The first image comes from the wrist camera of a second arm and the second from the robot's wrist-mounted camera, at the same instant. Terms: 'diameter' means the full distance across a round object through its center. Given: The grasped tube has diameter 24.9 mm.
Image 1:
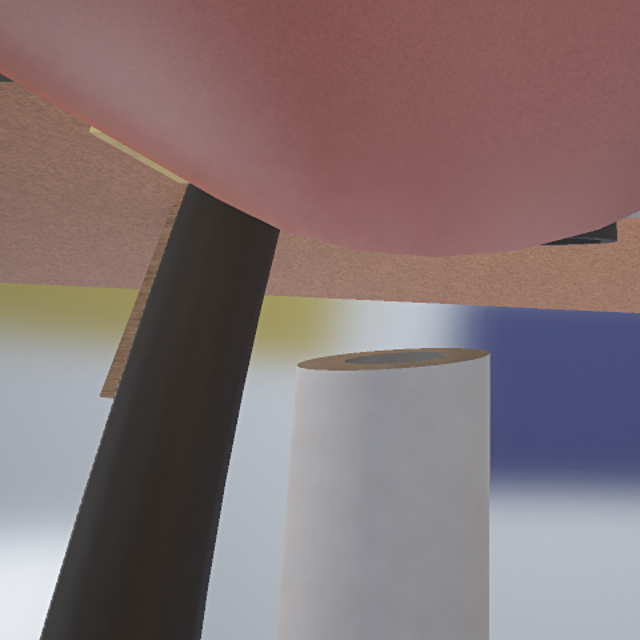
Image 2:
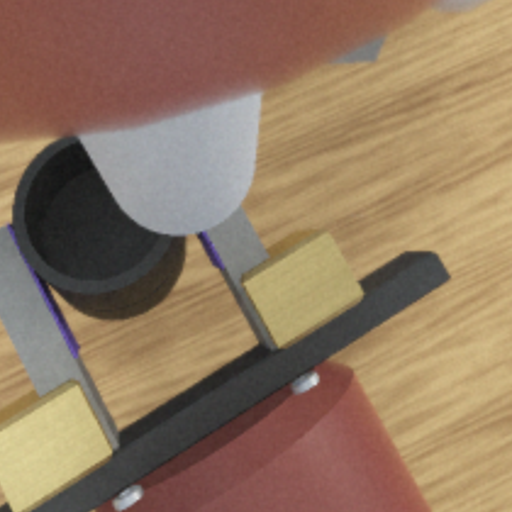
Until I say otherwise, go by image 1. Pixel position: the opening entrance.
(517, 241)
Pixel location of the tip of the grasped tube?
(397, 357)
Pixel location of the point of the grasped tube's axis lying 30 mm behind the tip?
(388, 612)
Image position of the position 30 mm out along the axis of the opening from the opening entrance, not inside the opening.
(513, 459)
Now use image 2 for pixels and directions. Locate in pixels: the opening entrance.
(95, 207)
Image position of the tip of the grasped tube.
(180, 158)
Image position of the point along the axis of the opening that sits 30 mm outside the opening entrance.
(73, 163)
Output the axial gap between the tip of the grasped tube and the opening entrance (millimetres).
16 mm
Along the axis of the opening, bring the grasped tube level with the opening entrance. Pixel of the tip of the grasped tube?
(183, 182)
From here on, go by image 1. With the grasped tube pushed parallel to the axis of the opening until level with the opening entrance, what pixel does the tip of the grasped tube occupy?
(404, 240)
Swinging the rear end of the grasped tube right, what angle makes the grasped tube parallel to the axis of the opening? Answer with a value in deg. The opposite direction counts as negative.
-1
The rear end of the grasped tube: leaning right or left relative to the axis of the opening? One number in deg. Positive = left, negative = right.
-1
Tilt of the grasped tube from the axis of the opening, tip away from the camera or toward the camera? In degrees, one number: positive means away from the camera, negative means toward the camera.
3
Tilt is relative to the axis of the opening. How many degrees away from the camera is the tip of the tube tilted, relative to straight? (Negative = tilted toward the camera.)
3°
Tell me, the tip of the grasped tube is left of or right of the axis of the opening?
Left
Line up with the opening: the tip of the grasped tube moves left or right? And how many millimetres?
Right, 16 mm
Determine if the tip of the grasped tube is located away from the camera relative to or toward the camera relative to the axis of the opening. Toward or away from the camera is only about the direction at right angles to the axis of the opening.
Toward
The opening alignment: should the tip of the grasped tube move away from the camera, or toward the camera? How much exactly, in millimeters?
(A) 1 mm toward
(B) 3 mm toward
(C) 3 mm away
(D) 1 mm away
D
